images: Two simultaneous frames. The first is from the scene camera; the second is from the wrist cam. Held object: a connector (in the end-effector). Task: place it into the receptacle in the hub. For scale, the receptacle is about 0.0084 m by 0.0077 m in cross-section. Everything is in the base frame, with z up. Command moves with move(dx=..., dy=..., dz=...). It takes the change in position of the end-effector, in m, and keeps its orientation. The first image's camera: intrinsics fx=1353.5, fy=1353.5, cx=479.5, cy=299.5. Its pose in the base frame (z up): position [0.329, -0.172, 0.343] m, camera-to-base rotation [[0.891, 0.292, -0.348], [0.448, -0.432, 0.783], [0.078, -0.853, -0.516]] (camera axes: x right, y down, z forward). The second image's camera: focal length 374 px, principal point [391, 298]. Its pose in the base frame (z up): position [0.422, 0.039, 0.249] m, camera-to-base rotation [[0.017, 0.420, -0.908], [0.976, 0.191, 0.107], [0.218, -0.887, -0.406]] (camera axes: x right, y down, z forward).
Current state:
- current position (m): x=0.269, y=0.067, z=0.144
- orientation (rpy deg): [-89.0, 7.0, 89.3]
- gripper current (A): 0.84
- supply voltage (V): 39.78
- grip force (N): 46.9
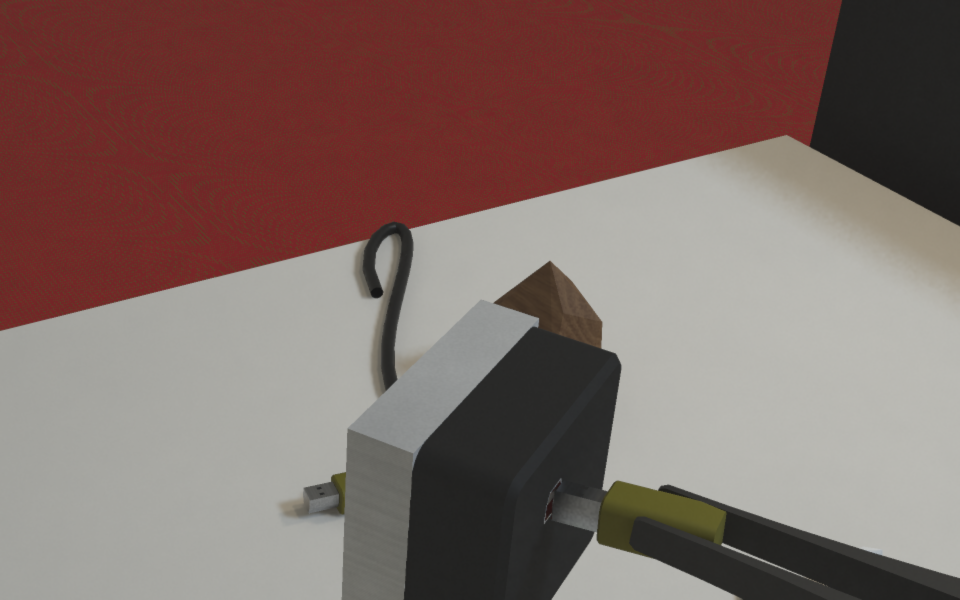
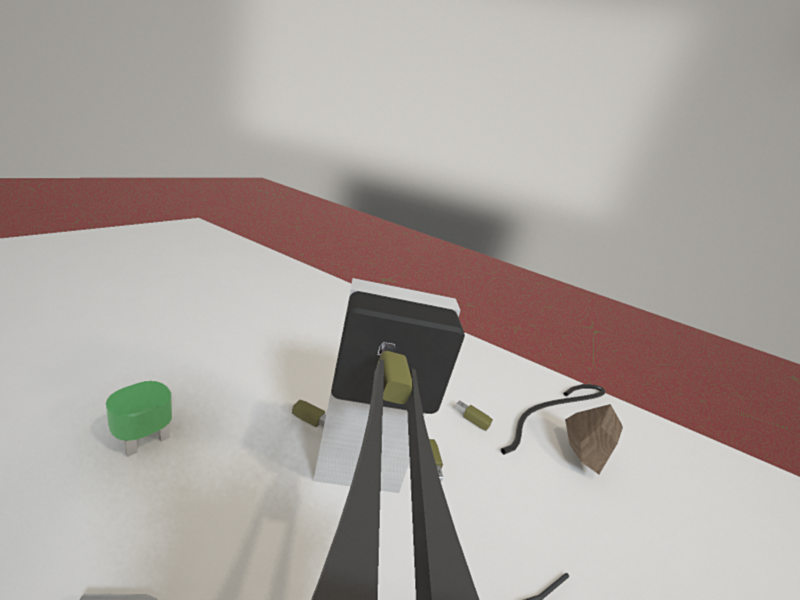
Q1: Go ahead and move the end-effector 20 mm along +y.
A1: move(dx=0.000, dy=0.020, dz=0.000)
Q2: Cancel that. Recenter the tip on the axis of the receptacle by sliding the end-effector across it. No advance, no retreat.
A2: move(dx=0.000, dy=-0.001, dz=0.000)
